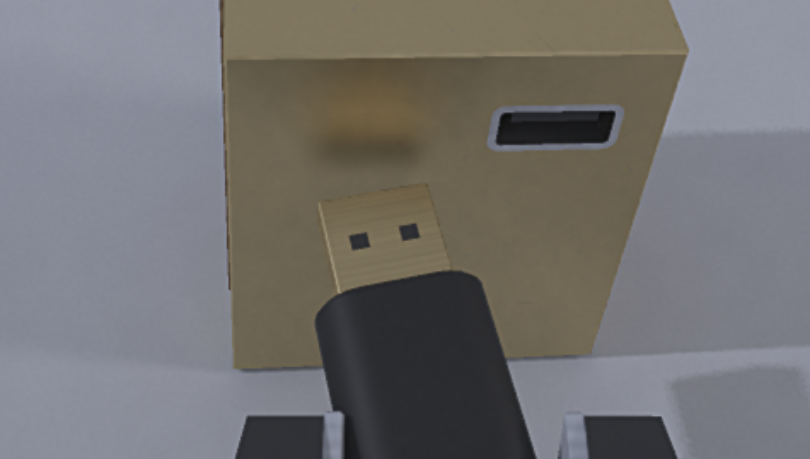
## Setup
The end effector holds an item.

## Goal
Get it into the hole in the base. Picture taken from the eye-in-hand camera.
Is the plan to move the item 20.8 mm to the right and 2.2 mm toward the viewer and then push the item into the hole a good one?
No. Tilt the item's back end 6.4° to the left and 9.3° toward the viewer, pivoting on its leading end. Turn it 3.4° clockwise, as seen from its back end. Then make that move, and slide it straight in.

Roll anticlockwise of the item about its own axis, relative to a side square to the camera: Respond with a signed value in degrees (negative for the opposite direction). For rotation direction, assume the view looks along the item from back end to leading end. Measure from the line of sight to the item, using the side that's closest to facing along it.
-9.0
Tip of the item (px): (372, 202)
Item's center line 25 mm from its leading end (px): (429, 423)
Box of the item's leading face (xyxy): [316, 180, 427, 223]
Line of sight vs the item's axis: 59.2°
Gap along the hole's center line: 3.8 mm
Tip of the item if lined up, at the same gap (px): (562, 154)
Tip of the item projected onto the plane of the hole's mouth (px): (369, 175)
